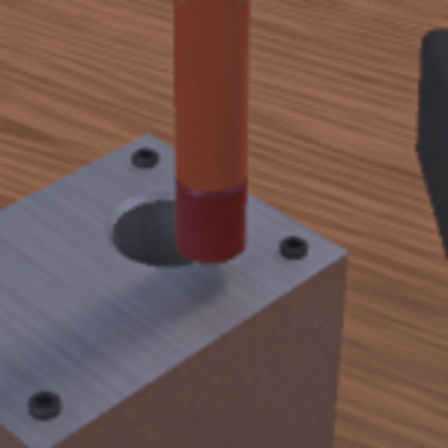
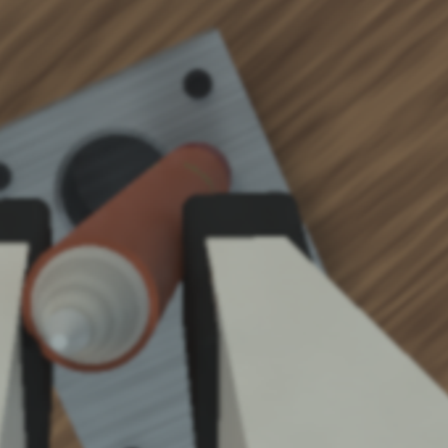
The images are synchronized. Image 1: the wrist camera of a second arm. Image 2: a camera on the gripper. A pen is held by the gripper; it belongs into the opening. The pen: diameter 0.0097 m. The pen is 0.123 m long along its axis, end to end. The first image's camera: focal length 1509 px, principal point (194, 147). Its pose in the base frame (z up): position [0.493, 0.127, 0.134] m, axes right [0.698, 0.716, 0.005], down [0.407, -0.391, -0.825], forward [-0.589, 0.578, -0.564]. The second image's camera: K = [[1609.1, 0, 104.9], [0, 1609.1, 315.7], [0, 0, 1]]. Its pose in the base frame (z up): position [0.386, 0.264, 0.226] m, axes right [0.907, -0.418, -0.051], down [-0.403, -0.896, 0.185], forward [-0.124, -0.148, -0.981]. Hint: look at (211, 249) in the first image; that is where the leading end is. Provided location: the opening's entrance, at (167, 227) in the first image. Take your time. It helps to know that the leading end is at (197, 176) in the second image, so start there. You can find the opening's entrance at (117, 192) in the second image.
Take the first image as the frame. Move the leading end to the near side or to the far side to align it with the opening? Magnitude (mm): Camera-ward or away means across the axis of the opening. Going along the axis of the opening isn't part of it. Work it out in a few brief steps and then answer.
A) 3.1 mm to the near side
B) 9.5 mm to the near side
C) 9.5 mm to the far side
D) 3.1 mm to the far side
Leading end at (211, 249), opening at (167, 227)
Gap along the axis ≈ 3.6 mm
Pushed straight in, it lands at (210, 269)
Its miss has a component of 41.7 px to the near side
Scale that way ≈ 4.39 px/mm
Offset = 41.7 / 4.39 = 9.5 mm
So: C

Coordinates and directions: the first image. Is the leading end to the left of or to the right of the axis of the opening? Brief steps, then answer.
Leading end at (211, 249), opening at (167, 227)
Gap along the axis ≈ 3.6 mm
Pushed straight in, it lands at (210, 269)
Its miss has a component of 43.3 px right
Scale that way ≈ 7.09 px/mm
Offset = 43.3 / 7.09 = 6.1 mm
So: Right

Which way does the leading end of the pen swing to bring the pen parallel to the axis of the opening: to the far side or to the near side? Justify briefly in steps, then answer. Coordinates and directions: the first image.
If it were straight, the pen would be seen about 52° from end-on
It's seen about 56° from end-on
Its rear end leans 56 - 52 = 4° to the far side, so its leading end points to the near side
So: Far side
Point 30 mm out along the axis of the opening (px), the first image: (166, 47)
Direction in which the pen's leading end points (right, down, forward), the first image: [0.00, 0.87, 0.50]
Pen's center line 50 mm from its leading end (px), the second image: (164, 215)
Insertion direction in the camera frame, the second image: [0.05, -0.19, 0.98]
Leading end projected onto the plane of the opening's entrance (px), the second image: (196, 174)

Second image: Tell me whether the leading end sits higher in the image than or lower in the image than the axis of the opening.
Higher

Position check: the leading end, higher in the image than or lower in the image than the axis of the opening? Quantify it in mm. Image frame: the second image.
Higher, 2.6 mm
